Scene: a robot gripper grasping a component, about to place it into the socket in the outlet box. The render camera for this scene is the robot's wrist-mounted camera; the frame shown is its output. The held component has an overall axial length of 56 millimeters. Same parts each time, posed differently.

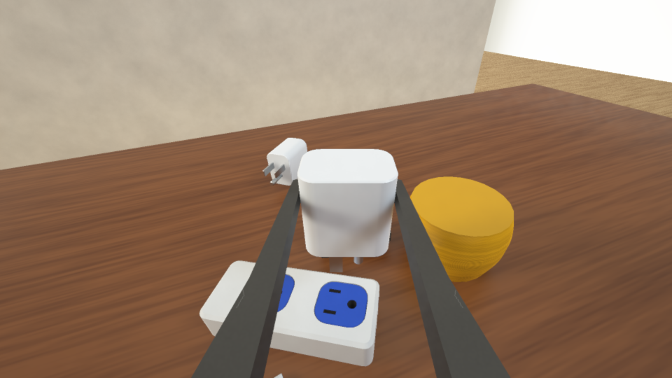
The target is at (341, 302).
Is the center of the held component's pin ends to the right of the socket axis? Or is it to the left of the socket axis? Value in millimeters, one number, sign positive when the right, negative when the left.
+4.3
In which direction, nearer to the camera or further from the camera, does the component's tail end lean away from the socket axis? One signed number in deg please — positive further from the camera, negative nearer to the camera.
+1
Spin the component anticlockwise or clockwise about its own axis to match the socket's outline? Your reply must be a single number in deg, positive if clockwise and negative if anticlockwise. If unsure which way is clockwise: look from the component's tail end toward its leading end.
+11
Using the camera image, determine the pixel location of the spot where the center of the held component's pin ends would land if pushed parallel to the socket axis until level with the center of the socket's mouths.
(348, 292)

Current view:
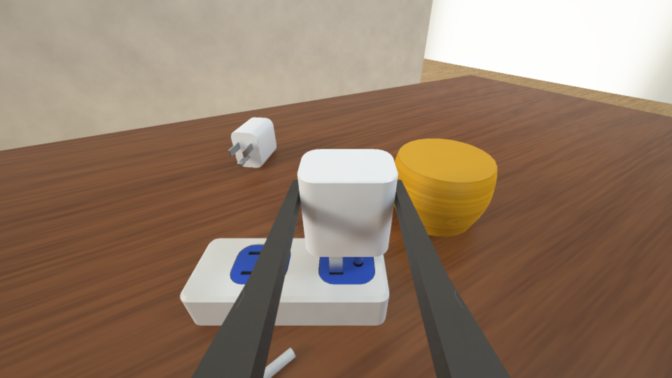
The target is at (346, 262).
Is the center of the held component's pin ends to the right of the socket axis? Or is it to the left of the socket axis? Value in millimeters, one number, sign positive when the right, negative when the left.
0.0
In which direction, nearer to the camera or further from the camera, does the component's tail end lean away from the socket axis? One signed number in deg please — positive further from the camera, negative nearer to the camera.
0
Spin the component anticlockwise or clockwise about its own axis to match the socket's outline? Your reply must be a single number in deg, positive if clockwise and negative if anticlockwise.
0
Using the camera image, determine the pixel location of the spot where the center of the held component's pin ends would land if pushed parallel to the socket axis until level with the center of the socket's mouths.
(346, 262)

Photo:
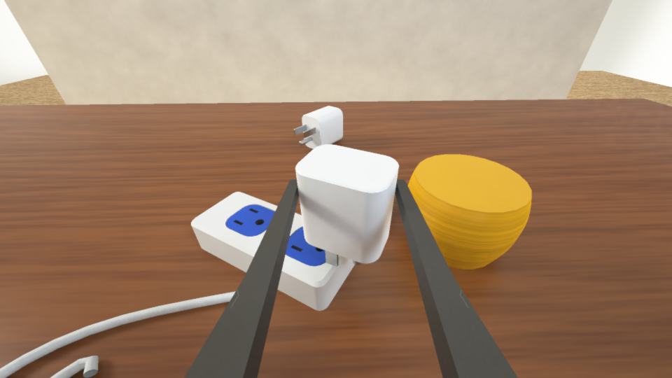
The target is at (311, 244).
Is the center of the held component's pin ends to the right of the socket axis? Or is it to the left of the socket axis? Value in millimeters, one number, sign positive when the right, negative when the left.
+18.3
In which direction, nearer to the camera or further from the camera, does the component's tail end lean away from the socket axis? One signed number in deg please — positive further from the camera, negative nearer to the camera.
-3
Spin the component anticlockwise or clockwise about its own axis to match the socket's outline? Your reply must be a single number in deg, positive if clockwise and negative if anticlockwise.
+5
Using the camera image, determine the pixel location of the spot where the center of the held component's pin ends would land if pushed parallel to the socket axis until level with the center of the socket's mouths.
(346, 258)

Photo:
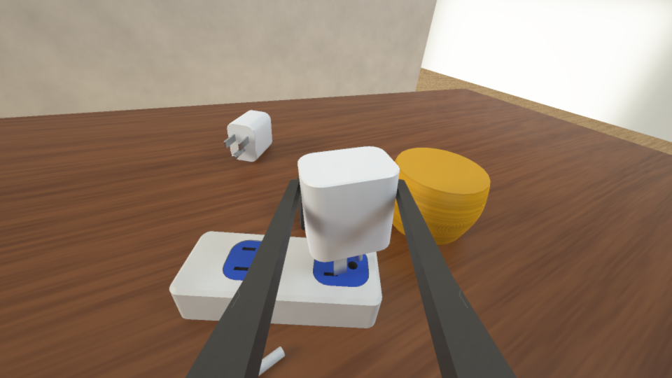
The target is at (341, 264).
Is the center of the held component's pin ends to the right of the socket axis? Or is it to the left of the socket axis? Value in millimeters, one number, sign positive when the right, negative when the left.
+2.5
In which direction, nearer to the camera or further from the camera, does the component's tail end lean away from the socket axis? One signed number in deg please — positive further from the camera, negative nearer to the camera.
-1
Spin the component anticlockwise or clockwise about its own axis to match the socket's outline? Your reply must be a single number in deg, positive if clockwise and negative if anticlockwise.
+16
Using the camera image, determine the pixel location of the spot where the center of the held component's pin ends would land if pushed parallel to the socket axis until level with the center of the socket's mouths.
(346, 264)

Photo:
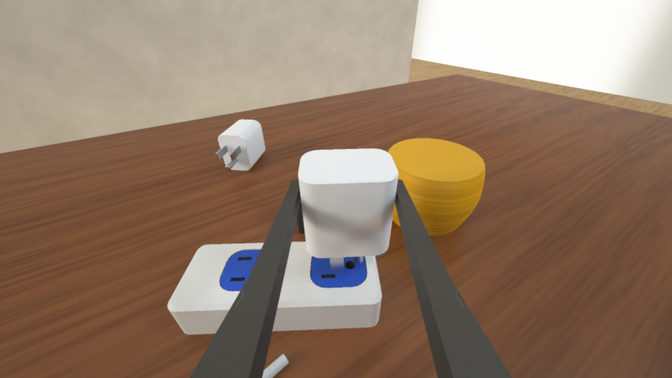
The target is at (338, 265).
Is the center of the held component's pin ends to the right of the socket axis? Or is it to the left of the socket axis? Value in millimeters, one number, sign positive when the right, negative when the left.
+4.1
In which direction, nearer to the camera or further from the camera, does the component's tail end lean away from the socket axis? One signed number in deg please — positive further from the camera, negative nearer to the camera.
0
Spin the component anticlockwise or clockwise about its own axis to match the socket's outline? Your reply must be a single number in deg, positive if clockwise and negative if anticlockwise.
+1
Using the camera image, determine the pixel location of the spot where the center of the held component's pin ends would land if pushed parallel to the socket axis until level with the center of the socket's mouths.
(346, 263)

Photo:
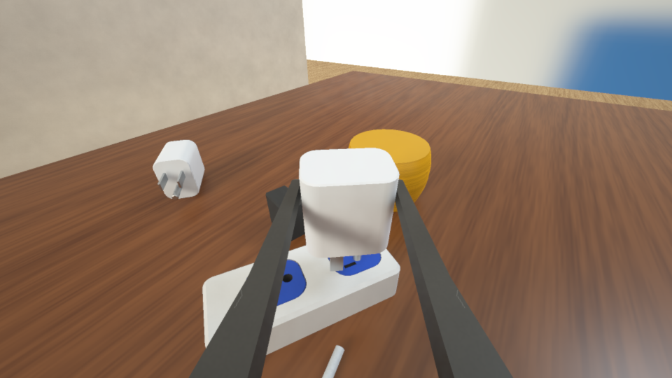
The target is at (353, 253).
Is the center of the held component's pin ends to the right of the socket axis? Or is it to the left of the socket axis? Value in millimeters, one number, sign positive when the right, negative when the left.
-4.1
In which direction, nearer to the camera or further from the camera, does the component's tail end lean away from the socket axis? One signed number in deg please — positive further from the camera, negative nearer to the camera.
-2
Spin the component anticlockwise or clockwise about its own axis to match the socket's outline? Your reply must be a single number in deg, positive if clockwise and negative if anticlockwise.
-19
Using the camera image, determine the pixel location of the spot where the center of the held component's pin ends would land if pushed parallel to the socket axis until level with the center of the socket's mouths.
(345, 267)
